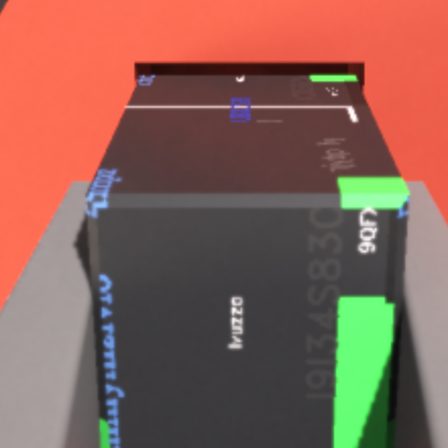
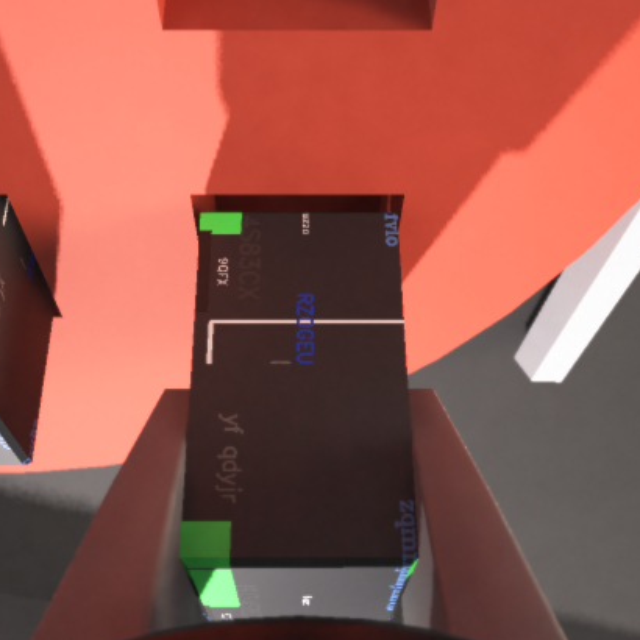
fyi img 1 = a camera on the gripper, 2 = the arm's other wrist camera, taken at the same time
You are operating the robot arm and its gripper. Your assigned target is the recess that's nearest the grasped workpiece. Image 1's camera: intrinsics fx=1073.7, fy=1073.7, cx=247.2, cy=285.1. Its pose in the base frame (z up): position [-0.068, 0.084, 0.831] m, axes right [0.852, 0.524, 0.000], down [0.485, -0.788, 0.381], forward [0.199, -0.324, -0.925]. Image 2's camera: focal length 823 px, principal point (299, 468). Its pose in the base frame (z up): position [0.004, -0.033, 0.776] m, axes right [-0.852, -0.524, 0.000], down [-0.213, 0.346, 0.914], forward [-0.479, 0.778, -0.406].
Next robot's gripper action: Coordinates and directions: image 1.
It's lined up and straight, so push it straight in.
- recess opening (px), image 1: (249, 173)
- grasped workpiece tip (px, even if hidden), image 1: (247, 176)
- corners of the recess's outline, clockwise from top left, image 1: (134, 62), (364, 62), (356, 276), (142, 276)
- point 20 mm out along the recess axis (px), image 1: (249, 224)
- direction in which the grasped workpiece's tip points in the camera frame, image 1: [0.00, -0.38, 0.92]
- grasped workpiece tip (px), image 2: (299, 269)
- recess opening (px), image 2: (297, 262)
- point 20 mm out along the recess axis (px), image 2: (297, 379)
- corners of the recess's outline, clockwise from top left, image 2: (189, 194), (404, 194), (384, 317), (210, 317)
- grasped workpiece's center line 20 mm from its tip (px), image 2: (299, 388)
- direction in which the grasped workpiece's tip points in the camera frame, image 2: [0.00, -0.91, 0.41]
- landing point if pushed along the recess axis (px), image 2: (299, 262)
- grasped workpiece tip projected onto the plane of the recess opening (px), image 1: (247, 173)
